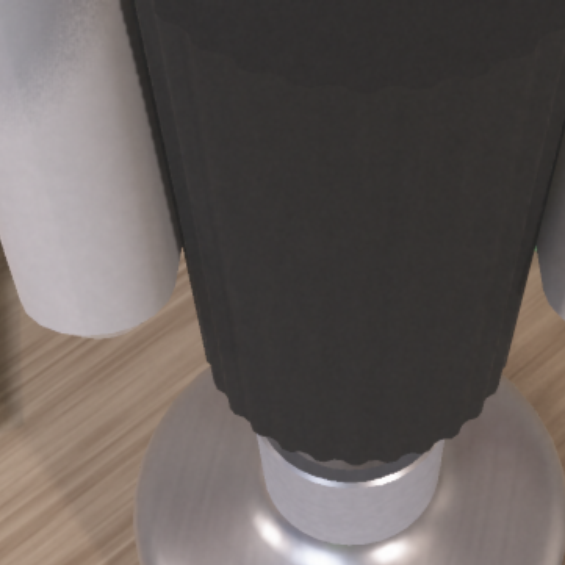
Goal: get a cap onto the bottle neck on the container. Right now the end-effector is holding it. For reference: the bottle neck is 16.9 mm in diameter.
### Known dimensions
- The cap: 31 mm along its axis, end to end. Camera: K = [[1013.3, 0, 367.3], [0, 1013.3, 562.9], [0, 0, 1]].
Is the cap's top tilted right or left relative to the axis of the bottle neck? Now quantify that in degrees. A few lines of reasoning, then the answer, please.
Bottom at (356, 332)
20 mm back along its center line: (361, 112)
If it were straight, that would be at (357, 118)
The difference has a component of 3.3 px right
At about 17.98 px/mm, that's 3.3 / 17.98 = 0.2 mm
Its top leans asin(0.2 / 20) = 1° that way, so its bottom points left
So: 1° right
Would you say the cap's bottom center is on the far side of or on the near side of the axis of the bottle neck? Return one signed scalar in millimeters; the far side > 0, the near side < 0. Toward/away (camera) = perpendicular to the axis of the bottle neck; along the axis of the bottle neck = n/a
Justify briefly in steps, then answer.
Bottom at (356, 332), bottle neck at (351, 398)
Gap along the axis ≈ 12.0 mm
Pushed straight on, it lands at (356, 416)
Its miss has a component of 18.6 px to the near side
Scale that way ≈ 10.16 px/mm
Offset = 18.6 / 10.16 = 1.8 mm
So: -1.8
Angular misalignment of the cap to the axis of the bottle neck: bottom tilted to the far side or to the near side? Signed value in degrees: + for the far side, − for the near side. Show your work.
Bottom at (356, 332)
20 mm back along its center line: (361, 112)
If it were straight, that would be at (357, 118)
The difference has a component of 5.7 px to the far side
At about 13.55 px/mm, that's 5.7 / 13.55 = 0.4 mm
Its top leans asin(0.4 / 20) = 1° that way, so its bottom points to the near side
So: -1
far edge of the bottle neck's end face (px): (351, 316)
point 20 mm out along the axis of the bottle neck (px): (350, 238)
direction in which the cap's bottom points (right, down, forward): [-0.02, 0.40, 0.91]
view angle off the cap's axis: 37°
